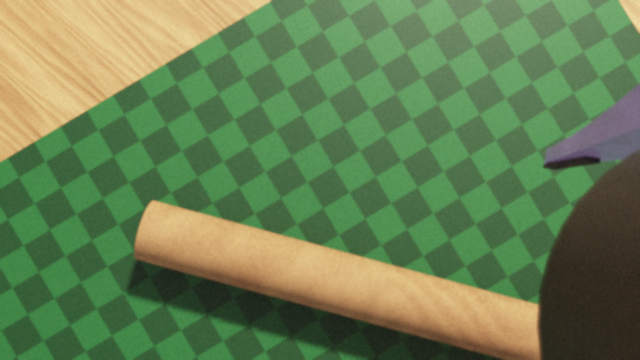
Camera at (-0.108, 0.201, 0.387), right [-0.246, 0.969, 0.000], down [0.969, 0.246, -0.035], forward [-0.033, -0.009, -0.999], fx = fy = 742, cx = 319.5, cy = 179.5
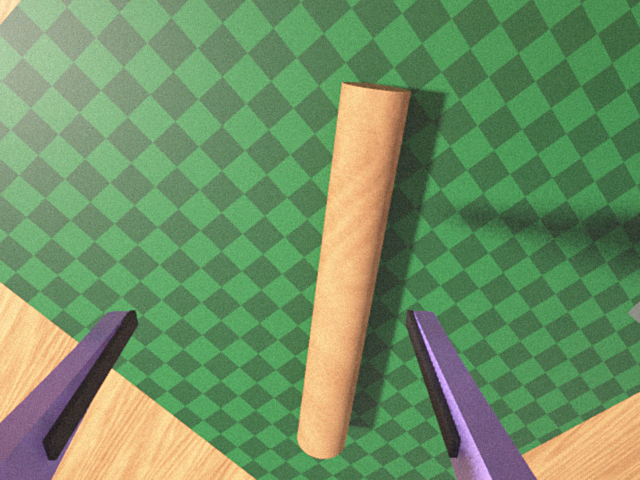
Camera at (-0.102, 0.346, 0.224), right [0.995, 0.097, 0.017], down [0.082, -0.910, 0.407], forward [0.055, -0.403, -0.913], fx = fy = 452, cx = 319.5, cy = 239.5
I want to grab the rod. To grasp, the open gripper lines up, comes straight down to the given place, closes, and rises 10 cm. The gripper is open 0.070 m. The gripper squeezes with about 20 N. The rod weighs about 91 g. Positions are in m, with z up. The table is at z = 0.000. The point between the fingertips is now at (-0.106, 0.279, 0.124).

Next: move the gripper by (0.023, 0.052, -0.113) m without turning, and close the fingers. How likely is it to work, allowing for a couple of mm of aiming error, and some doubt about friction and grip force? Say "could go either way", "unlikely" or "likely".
could go either way
